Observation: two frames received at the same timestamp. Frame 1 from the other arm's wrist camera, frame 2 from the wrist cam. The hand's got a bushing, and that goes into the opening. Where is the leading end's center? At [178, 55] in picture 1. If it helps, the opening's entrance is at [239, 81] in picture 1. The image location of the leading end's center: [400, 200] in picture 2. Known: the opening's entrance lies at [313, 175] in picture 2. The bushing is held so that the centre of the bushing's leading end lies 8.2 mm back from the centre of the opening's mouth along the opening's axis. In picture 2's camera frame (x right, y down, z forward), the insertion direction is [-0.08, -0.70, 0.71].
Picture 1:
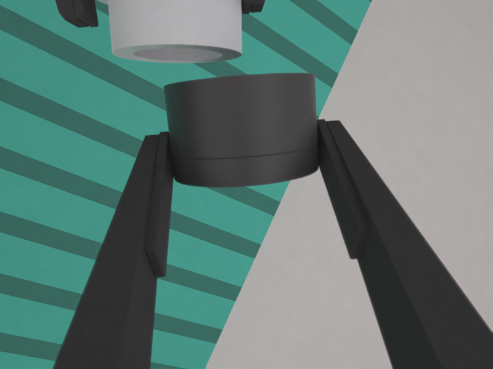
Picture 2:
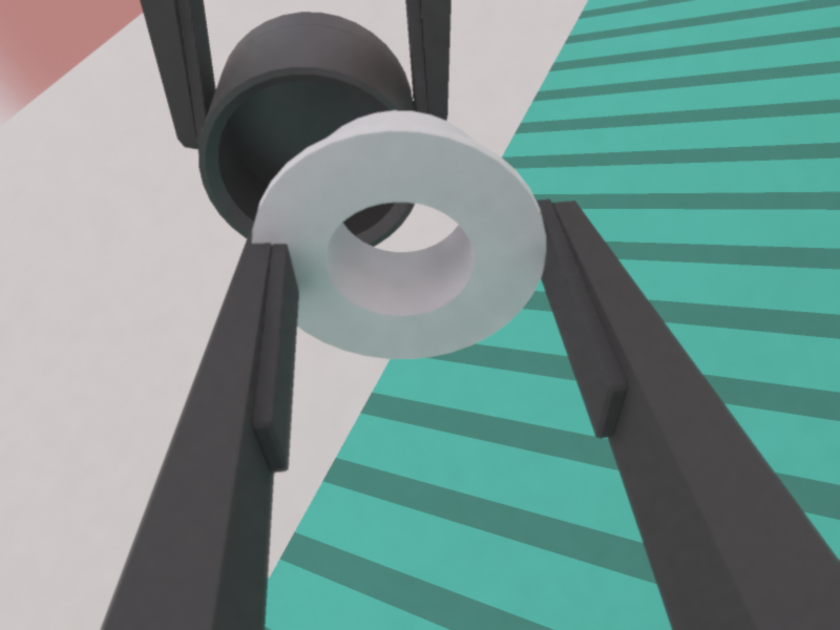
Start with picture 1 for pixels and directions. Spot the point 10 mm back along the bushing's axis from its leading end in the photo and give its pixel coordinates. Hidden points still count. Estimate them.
[177, 15]
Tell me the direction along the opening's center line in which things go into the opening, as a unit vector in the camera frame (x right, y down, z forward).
[0.08, 0.98, 0.20]
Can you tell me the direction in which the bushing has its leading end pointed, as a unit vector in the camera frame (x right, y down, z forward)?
[0.01, 0.98, 0.20]
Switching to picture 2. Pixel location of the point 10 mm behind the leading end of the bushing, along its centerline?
[400, 235]
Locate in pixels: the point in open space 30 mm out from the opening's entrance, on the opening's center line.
[304, 284]
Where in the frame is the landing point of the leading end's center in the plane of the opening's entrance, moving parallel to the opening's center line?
[398, 175]
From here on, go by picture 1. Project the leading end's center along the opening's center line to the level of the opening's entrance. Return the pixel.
[182, 86]
